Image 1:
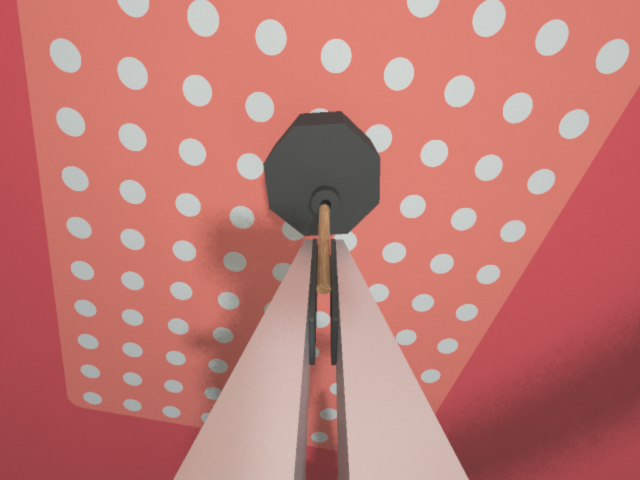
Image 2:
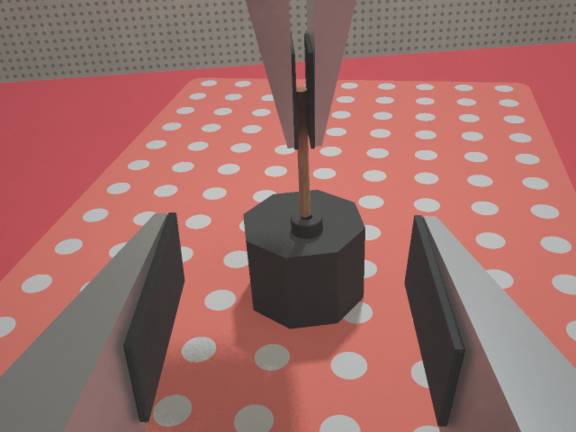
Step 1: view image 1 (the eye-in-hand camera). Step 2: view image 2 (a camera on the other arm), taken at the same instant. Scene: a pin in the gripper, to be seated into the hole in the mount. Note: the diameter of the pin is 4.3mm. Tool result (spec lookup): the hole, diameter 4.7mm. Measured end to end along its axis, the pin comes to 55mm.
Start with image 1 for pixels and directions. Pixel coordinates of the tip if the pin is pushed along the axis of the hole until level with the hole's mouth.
(324, 207)
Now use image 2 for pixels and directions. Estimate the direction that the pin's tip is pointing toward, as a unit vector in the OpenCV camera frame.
[0.05, 0.81, 0.58]
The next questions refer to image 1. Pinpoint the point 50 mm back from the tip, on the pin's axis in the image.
(323, 279)
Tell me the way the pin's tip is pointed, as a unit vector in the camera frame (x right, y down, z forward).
[0.01, -0.51, 0.86]
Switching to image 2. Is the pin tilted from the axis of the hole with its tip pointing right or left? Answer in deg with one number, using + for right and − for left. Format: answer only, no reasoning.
-0.3
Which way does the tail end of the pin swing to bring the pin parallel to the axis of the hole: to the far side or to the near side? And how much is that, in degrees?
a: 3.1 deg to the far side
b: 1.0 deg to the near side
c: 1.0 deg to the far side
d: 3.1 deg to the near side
a
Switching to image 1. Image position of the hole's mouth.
(325, 204)
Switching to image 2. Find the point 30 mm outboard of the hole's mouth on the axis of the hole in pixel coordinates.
(303, 151)
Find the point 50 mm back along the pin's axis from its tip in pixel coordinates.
(301, 101)
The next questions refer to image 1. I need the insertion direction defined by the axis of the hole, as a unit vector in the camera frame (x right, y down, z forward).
[0.02, -0.46, 0.89]
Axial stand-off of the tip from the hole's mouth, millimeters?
2 mm
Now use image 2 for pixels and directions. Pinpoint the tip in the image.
(305, 214)
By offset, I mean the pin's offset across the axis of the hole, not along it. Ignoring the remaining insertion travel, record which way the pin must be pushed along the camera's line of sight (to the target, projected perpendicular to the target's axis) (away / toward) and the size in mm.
Away, 1 mm
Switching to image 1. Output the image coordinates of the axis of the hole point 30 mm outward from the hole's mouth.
(325, 236)
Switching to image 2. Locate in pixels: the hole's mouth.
(306, 216)
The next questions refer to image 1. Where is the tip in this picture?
(324, 208)
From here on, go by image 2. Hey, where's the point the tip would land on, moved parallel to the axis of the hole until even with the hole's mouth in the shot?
(305, 218)
